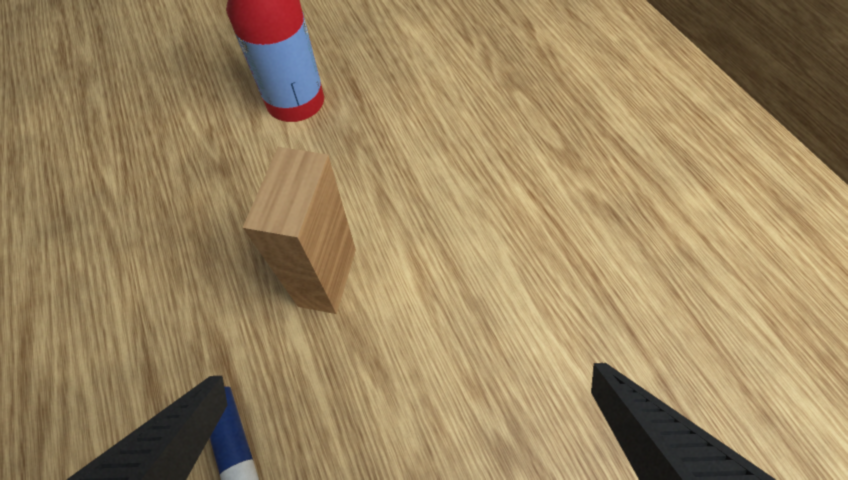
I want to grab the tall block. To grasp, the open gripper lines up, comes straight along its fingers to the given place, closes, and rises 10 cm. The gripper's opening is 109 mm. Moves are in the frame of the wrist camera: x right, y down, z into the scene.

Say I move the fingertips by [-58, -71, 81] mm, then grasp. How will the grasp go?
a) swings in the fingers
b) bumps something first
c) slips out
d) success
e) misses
d

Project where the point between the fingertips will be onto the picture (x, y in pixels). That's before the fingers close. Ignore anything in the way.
[292, 179]

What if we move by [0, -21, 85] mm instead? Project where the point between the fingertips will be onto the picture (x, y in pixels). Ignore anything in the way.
[415, 285]

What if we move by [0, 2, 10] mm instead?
[410, 381]

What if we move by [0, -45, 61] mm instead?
[413, 235]

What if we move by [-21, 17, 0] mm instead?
[339, 442]

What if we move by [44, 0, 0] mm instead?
[556, 384]

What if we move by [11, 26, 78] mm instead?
[438, 389]

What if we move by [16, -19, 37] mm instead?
[455, 303]

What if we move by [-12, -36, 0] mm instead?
[370, 261]
